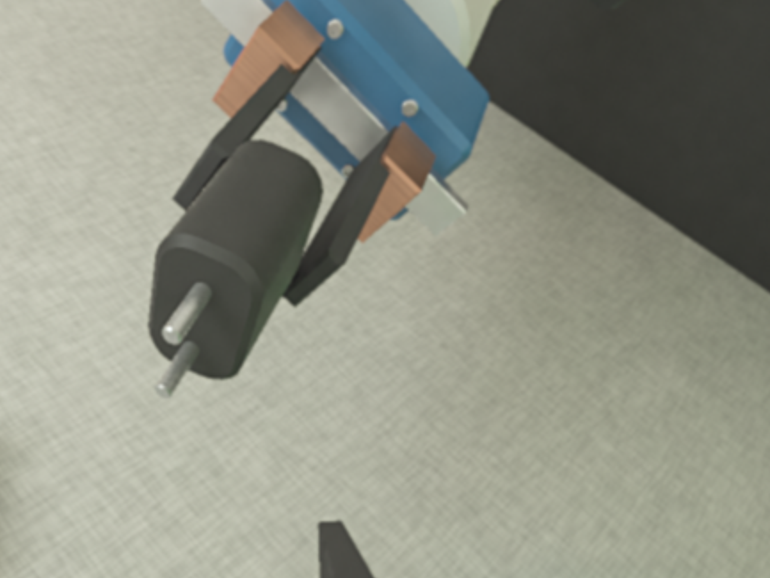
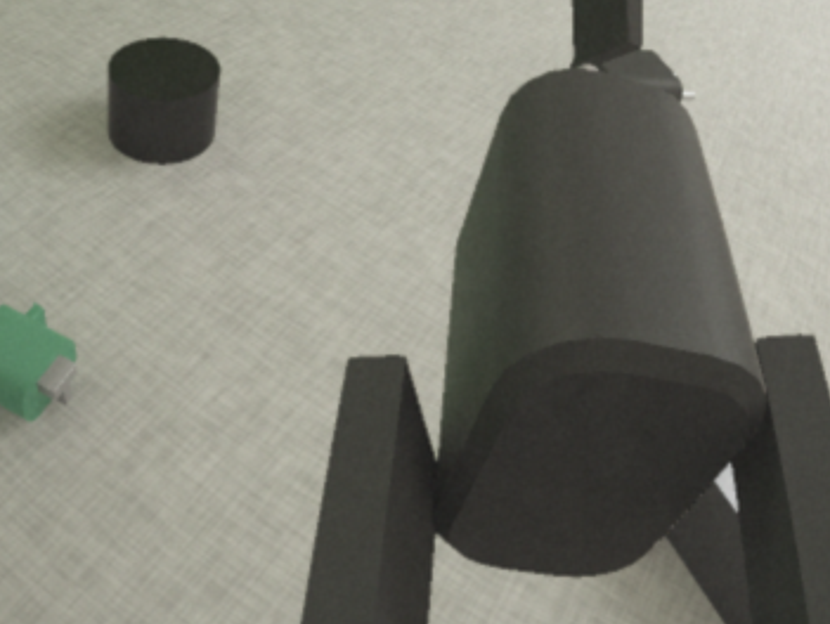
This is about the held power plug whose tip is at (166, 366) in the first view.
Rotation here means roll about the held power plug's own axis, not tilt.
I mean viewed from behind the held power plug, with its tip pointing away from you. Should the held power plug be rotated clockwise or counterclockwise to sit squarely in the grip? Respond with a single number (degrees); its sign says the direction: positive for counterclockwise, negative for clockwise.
22
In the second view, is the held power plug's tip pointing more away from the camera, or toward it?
Away
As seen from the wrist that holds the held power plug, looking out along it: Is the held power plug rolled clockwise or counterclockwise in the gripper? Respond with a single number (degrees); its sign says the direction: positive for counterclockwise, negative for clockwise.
-22
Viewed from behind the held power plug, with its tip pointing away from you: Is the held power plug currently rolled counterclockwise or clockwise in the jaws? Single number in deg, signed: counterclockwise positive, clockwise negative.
-22
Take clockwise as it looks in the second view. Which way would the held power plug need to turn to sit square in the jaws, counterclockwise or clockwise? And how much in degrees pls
Counterclockwise, 22°
